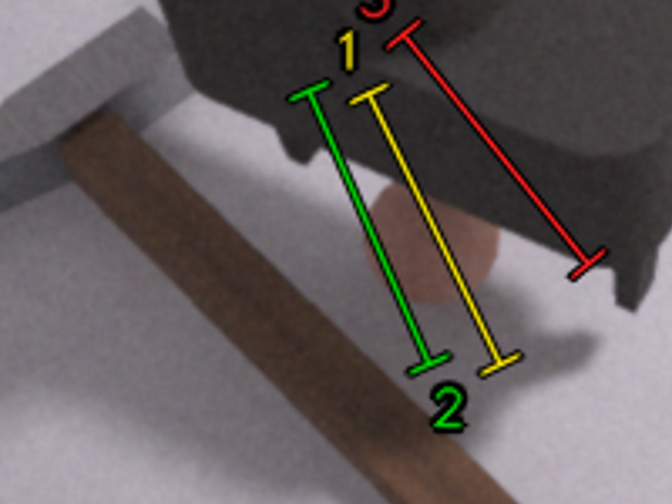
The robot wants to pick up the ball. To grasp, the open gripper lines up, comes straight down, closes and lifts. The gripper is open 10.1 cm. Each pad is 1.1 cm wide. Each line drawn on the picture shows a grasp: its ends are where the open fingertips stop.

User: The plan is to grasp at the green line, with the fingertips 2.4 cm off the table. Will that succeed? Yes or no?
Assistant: No
